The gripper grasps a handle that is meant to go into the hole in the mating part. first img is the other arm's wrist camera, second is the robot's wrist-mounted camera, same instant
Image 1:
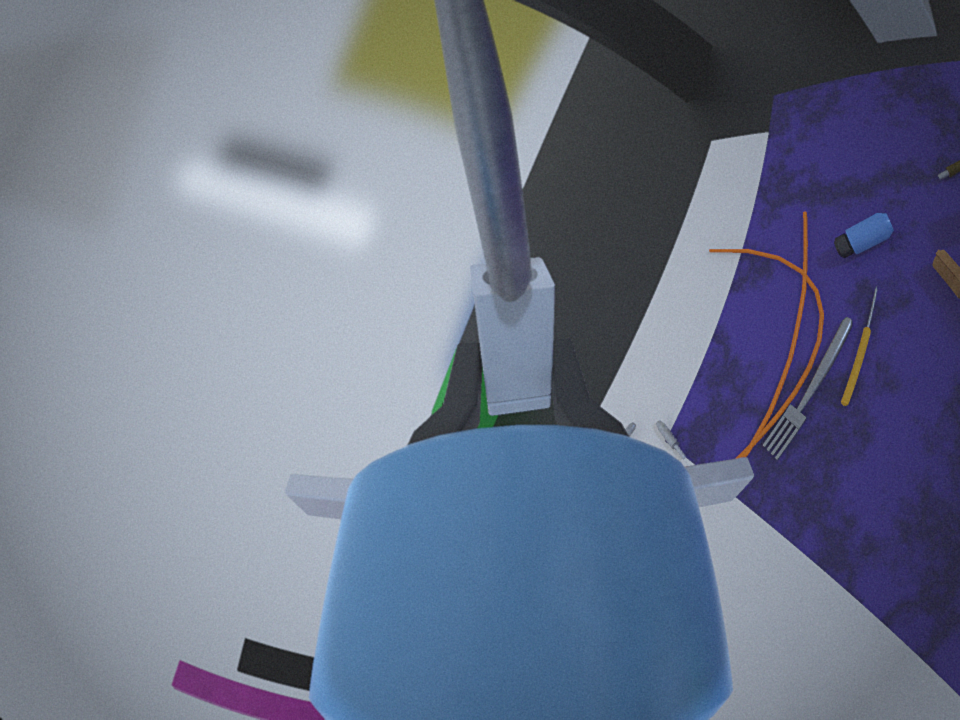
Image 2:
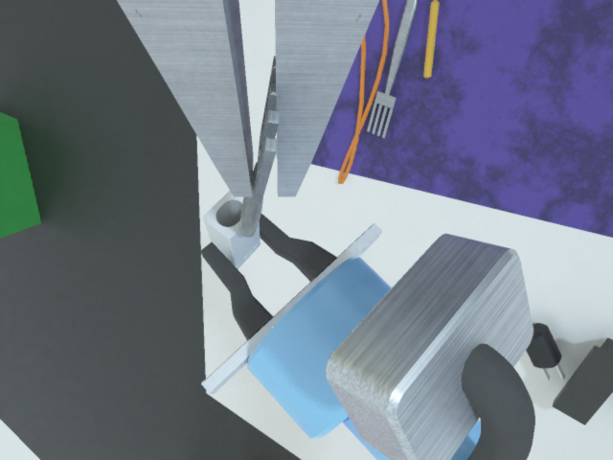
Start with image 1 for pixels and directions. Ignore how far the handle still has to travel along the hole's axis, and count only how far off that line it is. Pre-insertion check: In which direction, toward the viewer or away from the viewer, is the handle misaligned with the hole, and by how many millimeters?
Toward the viewer, 10.3 mm
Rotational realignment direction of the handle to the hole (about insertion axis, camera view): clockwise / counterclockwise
clockwise
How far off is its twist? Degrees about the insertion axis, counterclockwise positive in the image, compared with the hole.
+36
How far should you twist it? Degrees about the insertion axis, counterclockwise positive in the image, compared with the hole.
-36
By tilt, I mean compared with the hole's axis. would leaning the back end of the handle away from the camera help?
yes
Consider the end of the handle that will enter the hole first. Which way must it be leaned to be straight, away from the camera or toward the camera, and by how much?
Toward the camera, 12°
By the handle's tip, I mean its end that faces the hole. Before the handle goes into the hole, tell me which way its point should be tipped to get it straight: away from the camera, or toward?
Toward
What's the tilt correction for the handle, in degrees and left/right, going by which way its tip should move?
4° left
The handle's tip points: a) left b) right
b
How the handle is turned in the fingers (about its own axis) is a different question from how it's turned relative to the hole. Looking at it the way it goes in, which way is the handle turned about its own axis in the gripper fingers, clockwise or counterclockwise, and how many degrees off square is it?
5° clockwise
